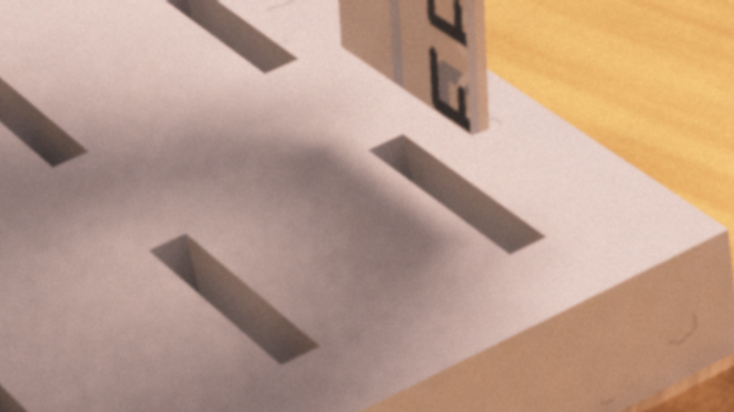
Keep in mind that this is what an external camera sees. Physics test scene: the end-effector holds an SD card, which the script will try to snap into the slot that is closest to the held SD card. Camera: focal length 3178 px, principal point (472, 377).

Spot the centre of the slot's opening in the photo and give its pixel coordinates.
(454, 192)

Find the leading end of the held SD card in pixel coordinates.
(413, 88)

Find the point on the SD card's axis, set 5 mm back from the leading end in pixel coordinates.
(410, 41)

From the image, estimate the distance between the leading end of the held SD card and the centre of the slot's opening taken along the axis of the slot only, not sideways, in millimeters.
9.8 mm

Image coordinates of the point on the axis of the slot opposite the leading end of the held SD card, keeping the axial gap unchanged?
(440, 106)

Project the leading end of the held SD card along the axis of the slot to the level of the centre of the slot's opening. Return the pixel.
(428, 173)

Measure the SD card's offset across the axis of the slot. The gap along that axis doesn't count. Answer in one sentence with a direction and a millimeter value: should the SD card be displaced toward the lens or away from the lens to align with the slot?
It should be displaced 4.3 mm toward the lens.

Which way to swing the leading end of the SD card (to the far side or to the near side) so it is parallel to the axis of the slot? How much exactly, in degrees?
Far side, 4°
